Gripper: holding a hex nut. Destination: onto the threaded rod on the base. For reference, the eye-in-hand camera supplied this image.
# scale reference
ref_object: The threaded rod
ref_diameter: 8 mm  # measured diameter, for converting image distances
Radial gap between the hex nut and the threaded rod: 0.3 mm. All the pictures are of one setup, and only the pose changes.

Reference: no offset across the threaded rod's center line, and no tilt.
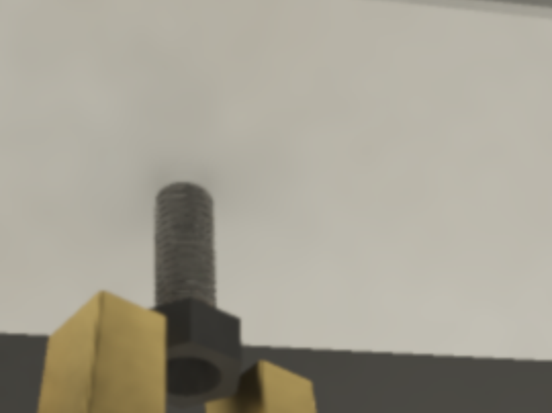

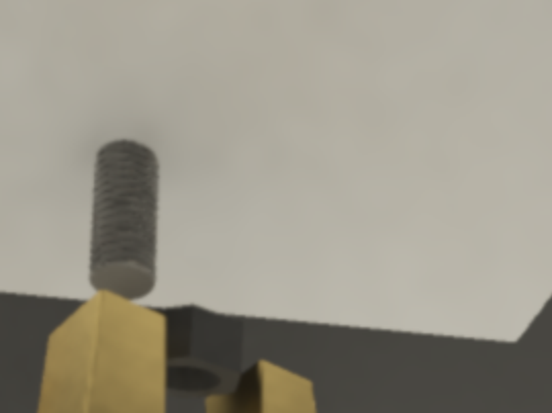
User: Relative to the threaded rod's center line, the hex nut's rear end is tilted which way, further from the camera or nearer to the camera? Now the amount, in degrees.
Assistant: 9° further

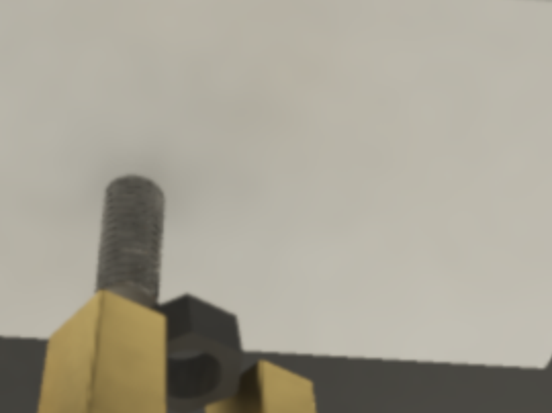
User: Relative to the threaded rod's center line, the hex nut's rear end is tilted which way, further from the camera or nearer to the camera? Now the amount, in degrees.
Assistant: 8° nearer

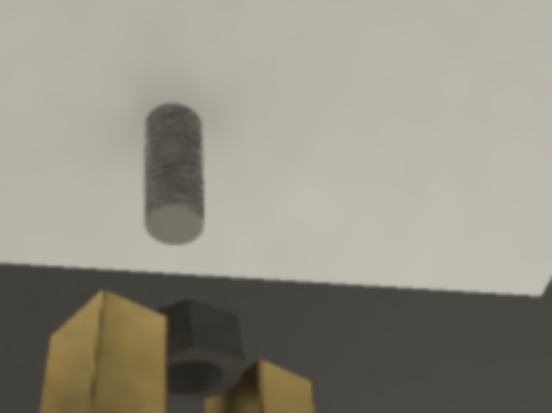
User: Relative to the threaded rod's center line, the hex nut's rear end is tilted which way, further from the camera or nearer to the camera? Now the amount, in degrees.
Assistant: 5° further

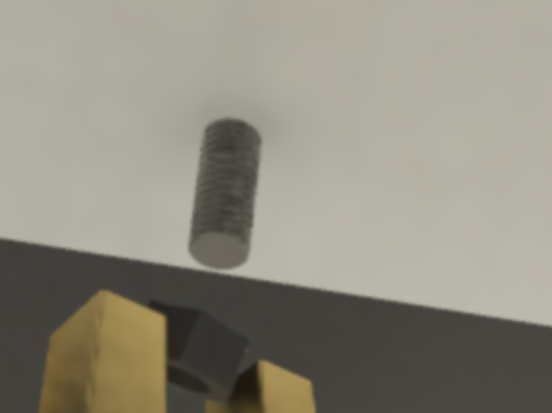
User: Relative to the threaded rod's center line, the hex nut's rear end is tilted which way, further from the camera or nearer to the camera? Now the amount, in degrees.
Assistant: 13° further

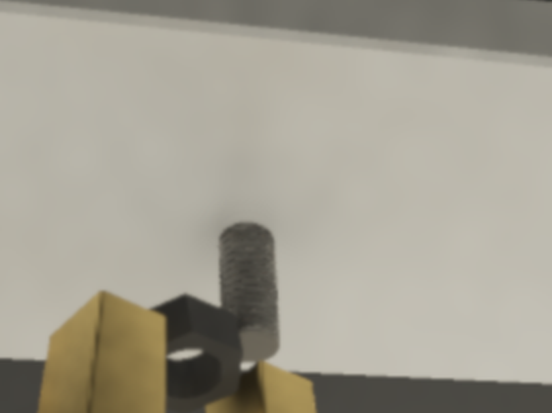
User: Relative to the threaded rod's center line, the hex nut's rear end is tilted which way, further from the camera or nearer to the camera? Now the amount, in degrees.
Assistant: 8° nearer
